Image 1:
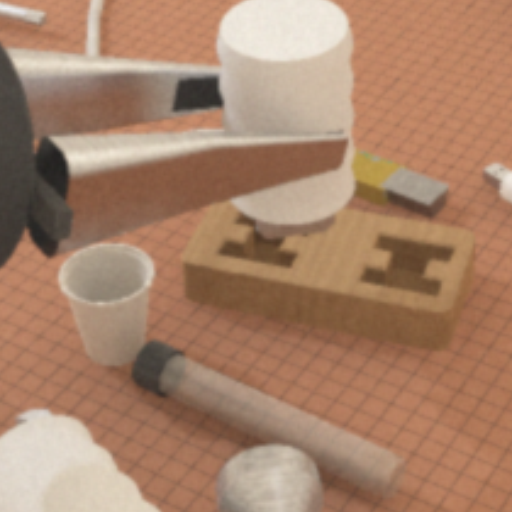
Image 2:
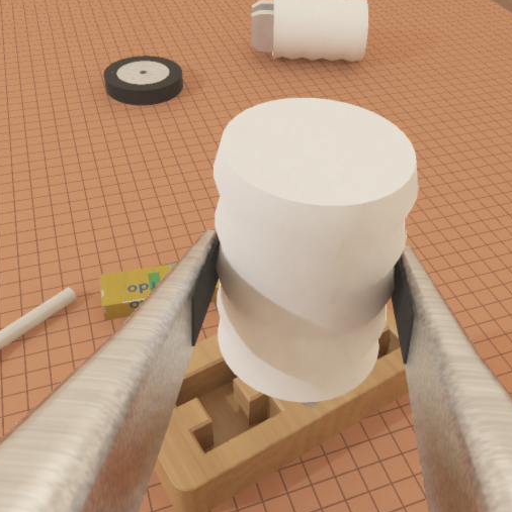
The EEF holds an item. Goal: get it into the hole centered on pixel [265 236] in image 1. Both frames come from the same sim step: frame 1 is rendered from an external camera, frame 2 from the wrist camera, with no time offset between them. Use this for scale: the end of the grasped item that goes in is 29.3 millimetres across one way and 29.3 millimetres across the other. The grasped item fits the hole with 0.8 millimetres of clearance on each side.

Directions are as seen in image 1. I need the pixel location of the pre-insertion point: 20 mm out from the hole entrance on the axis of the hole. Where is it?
[264, 197]
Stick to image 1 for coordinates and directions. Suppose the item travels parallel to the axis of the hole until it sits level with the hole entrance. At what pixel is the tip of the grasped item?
[293, 271]
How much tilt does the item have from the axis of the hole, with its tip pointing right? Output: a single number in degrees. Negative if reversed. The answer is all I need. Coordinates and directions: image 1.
0
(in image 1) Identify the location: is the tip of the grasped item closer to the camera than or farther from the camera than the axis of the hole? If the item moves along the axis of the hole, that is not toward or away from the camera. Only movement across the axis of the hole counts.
closer
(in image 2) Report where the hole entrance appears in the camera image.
[223, 398]
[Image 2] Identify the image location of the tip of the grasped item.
[295, 366]
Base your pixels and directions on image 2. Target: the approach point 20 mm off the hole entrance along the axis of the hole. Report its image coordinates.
[221, 363]
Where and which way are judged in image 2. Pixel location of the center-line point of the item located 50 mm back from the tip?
[306, 256]
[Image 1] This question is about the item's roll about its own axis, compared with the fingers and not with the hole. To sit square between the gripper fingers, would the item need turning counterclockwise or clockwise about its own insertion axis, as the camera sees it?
Counterclockwise
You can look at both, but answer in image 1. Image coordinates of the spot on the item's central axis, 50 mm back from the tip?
[287, 110]
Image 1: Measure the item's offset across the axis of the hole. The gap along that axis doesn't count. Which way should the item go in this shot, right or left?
It should go left.
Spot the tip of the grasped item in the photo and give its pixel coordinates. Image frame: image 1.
[291, 217]
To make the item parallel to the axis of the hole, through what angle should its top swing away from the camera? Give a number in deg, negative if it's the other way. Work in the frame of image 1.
1
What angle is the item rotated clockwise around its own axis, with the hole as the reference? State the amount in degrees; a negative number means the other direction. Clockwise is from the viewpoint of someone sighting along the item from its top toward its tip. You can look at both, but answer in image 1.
-26
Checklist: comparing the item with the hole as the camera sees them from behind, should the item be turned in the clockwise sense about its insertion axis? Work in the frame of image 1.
Yes
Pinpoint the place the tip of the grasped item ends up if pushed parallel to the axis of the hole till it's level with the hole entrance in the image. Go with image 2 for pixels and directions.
[291, 413]
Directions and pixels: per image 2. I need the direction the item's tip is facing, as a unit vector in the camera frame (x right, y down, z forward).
[-0.06, 0.75, 0.66]
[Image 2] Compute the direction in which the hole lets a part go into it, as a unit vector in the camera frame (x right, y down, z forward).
[-0.05, 0.76, 0.65]
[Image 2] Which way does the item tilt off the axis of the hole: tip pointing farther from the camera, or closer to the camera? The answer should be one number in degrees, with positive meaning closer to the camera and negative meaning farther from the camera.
-1
